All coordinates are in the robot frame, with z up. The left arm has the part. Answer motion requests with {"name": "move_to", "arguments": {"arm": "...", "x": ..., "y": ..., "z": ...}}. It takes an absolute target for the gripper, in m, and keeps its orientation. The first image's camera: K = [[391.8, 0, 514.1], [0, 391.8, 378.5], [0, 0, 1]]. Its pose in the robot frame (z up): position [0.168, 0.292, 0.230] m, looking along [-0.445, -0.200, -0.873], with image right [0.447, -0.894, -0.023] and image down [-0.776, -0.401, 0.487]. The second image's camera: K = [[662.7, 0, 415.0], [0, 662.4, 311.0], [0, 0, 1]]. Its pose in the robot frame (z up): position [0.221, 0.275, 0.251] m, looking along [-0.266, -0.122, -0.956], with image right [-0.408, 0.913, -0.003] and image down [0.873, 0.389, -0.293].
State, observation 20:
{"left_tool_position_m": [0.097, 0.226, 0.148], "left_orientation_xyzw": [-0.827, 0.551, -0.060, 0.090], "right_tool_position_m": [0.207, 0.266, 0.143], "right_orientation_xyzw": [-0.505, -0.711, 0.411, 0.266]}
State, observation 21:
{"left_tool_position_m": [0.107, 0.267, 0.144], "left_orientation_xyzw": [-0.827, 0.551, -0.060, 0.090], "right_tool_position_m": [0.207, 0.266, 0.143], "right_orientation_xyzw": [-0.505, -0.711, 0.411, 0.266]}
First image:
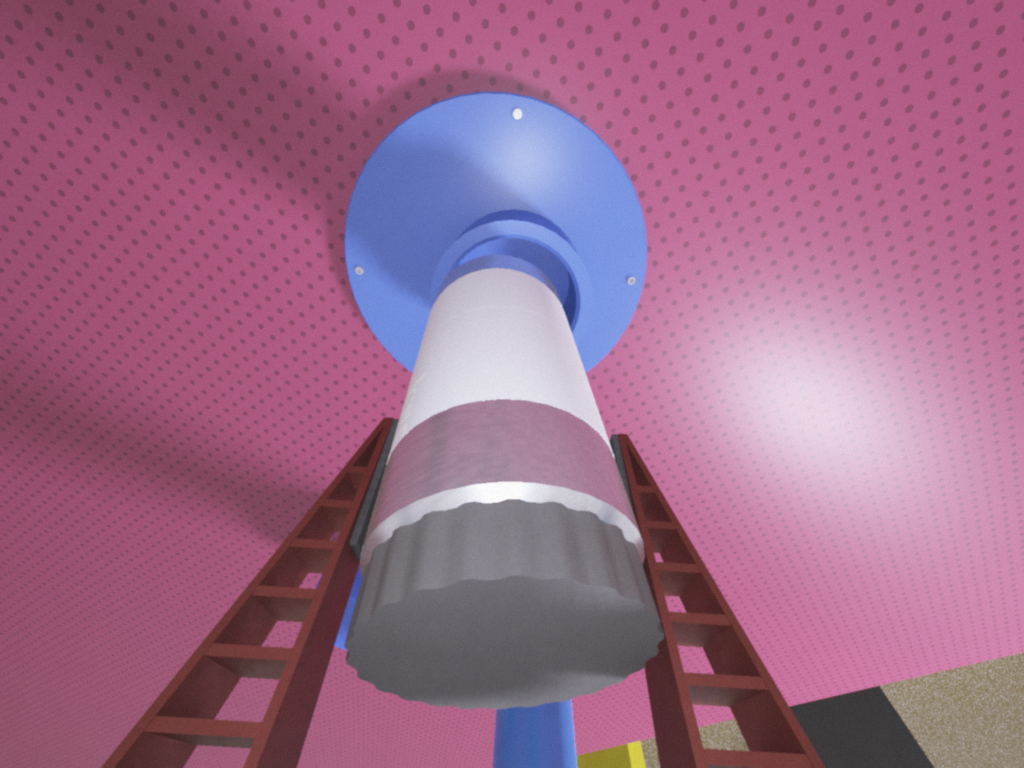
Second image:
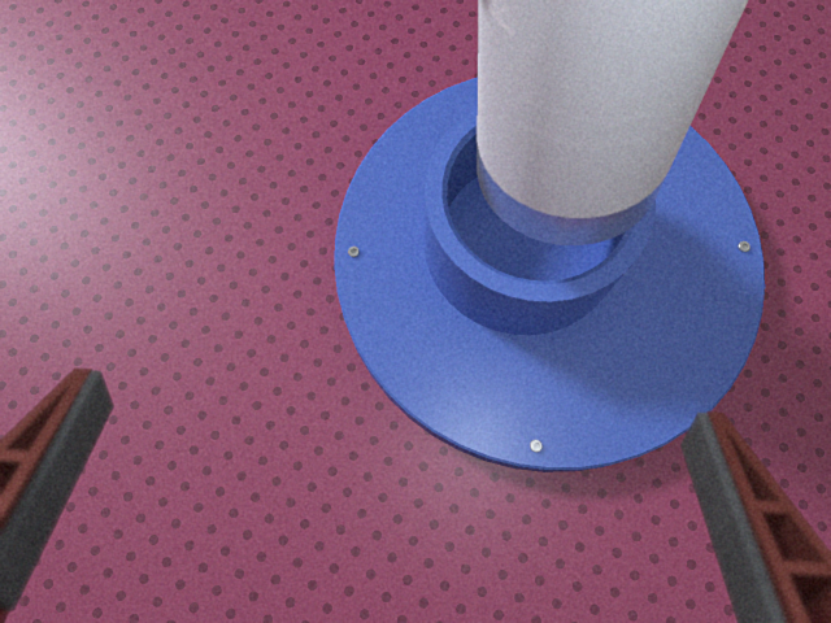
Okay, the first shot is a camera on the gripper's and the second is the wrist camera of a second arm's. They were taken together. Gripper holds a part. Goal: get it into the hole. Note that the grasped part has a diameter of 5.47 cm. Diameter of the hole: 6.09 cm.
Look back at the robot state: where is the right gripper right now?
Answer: [0.207, 0.266, 0.143]
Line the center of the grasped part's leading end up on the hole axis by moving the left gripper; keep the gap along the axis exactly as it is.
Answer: {"name": "move_to", "arguments": {"arm": "left", "x": 0.108, "y": 0.262, "z": 0.144}}
